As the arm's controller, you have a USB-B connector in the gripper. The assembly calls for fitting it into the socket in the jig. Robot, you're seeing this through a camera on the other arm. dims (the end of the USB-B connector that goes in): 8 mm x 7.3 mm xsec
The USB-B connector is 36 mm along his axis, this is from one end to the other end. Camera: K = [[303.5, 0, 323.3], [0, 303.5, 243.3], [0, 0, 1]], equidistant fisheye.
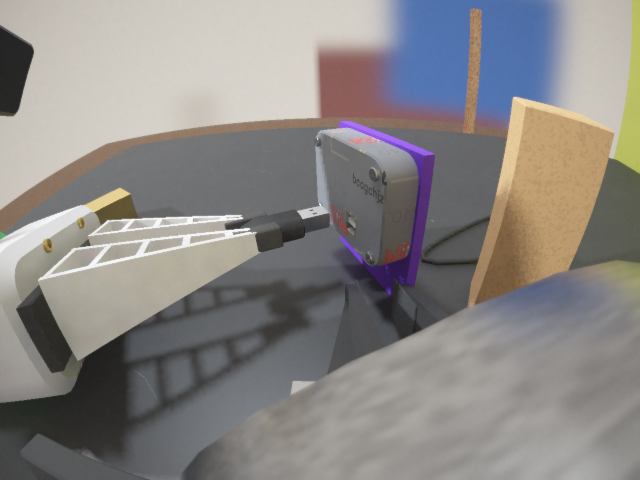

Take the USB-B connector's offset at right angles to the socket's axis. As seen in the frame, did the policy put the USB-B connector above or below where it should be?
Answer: Above
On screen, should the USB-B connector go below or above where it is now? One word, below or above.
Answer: below
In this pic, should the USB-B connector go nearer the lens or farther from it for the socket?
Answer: Nearer
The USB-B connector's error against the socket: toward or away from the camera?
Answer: Away
